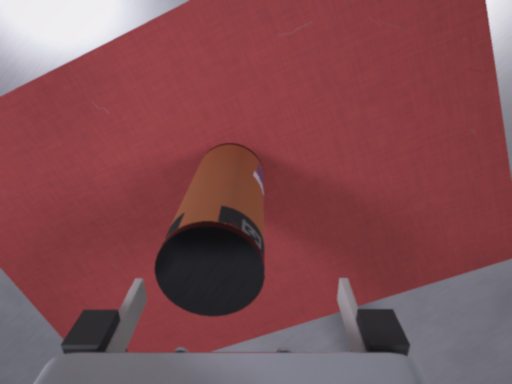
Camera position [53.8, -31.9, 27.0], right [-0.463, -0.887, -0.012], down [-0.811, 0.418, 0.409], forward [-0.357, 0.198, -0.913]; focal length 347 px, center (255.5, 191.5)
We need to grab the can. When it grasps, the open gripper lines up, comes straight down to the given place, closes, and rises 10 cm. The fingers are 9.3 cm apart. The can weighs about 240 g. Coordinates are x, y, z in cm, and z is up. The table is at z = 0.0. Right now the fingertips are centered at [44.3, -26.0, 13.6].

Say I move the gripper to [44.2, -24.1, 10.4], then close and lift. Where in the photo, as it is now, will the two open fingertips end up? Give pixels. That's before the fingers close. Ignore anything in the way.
[137, 265] and [297, 264]

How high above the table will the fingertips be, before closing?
10.4 cm

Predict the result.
It's held firmly, and lifts cleanly.
